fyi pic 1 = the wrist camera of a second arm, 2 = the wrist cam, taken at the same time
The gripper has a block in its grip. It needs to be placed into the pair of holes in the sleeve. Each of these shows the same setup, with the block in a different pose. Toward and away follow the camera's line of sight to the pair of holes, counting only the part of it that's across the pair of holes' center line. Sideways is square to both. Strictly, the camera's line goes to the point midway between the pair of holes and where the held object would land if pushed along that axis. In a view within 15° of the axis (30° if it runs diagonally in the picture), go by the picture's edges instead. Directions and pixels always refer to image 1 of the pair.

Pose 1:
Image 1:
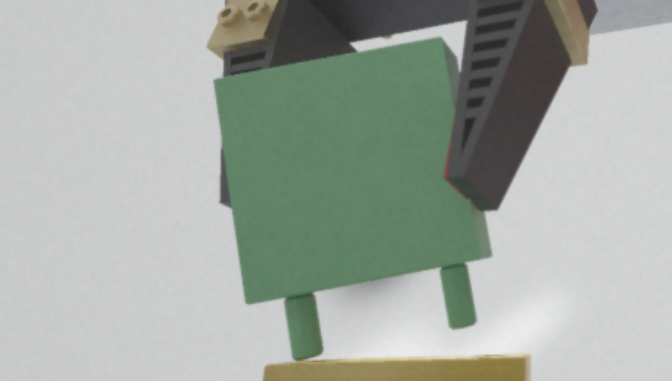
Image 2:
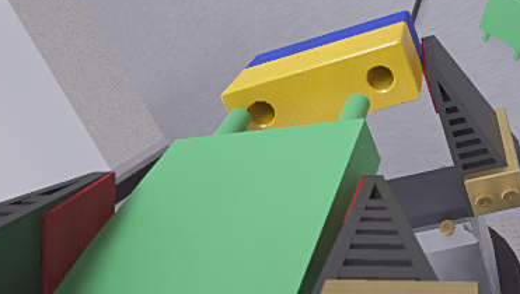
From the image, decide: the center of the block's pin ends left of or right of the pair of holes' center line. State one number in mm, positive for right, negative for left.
-4.4
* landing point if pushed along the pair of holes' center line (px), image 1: [385, 359]

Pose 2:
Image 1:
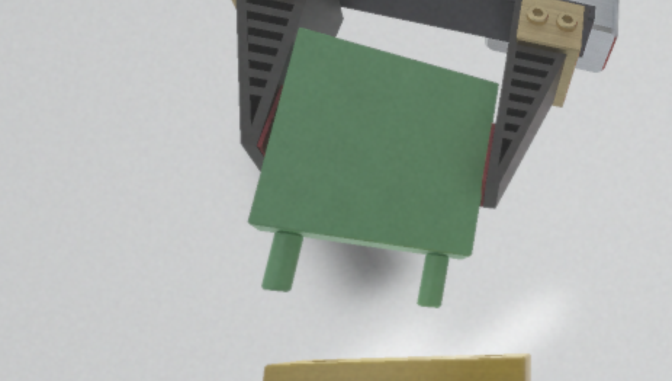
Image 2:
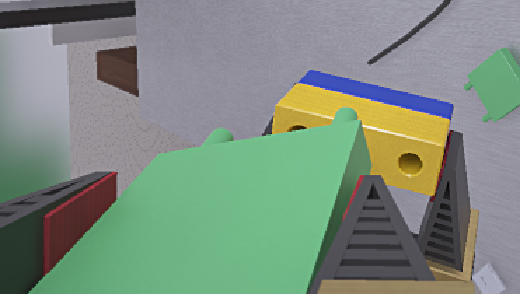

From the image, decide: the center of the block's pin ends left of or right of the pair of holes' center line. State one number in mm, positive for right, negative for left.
-11.1
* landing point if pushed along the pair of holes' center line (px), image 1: [351, 357]
